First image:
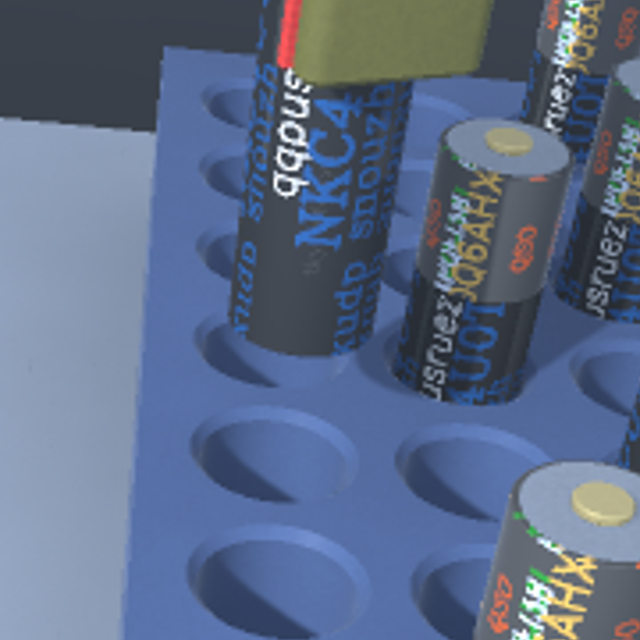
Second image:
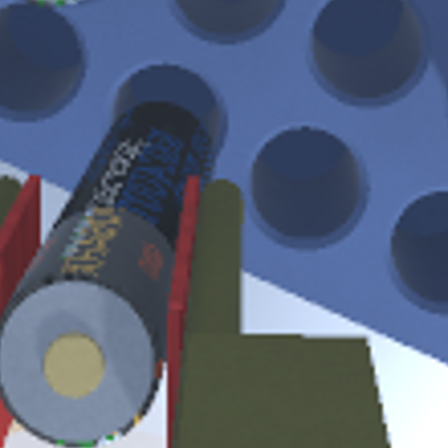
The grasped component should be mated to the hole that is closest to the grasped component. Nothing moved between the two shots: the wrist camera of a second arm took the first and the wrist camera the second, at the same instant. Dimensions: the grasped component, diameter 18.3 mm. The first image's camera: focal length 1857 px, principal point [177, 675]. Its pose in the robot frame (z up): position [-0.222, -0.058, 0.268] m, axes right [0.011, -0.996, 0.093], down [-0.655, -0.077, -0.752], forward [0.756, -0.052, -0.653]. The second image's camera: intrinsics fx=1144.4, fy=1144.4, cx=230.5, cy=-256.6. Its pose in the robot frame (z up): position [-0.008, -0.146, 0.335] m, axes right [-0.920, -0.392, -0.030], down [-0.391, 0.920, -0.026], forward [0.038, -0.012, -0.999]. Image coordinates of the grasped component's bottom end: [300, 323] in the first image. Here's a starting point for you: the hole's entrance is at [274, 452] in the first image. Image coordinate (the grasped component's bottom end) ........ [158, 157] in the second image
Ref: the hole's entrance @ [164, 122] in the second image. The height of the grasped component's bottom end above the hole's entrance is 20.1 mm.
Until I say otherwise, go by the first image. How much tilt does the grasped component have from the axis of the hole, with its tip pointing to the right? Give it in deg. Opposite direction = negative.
1
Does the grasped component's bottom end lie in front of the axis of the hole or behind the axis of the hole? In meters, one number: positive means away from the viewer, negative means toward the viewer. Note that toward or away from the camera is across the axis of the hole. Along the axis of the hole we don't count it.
-0.0006
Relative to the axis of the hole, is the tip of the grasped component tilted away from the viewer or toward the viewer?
Toward
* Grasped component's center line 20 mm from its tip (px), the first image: [321, 173]
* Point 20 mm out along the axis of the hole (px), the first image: [294, 321]
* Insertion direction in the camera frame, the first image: [-0.09, 0.75, 0.65]
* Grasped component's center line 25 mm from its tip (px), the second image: [134, 216]
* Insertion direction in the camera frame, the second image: [0.03, 0.03, 1.00]
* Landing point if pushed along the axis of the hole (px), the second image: [169, 120]
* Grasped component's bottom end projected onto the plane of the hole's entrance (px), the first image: [279, 456]
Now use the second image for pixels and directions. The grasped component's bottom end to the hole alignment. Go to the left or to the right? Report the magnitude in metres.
0.0007 m left
